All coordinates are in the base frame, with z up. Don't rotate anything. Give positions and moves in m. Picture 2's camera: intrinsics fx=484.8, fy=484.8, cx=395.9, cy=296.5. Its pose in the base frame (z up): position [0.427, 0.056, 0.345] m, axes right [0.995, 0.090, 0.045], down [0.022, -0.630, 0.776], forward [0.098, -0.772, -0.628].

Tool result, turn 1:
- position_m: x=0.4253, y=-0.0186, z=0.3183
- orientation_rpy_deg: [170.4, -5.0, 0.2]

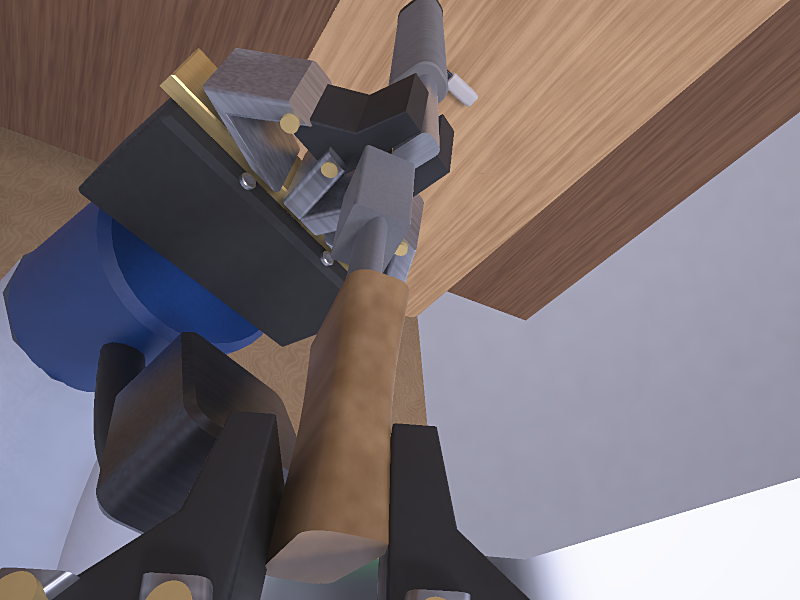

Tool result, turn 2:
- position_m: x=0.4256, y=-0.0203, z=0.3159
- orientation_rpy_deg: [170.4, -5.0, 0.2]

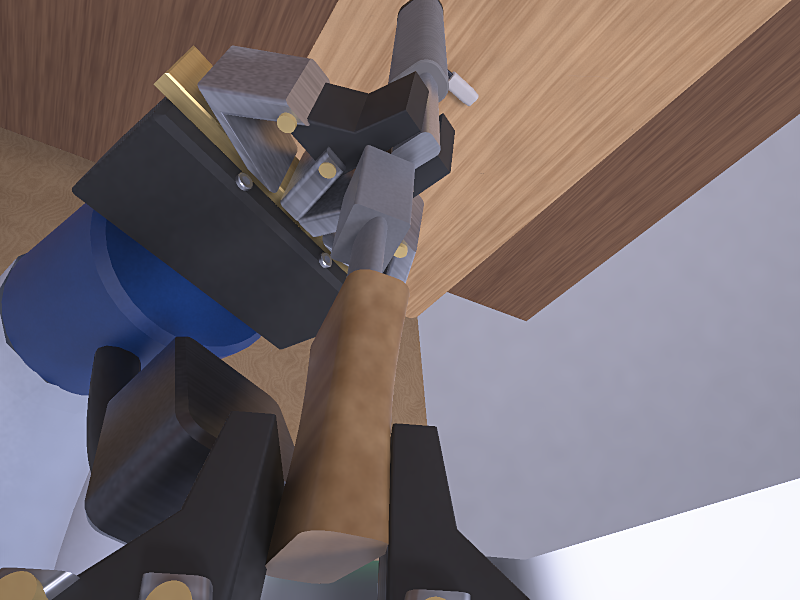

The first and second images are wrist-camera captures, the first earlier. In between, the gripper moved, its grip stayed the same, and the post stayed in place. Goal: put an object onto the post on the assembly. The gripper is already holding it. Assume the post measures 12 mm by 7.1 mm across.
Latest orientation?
[170.4, -5.0, 0.2]
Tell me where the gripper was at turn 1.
x=0.4253, y=-0.0186, z=0.3183
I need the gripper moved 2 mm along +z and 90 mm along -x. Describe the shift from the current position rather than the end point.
x=-0.0900, y=0.0000, z=0.0020
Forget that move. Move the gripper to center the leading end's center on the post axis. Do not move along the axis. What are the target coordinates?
x=0.4342, y=-0.0122, z=0.3159
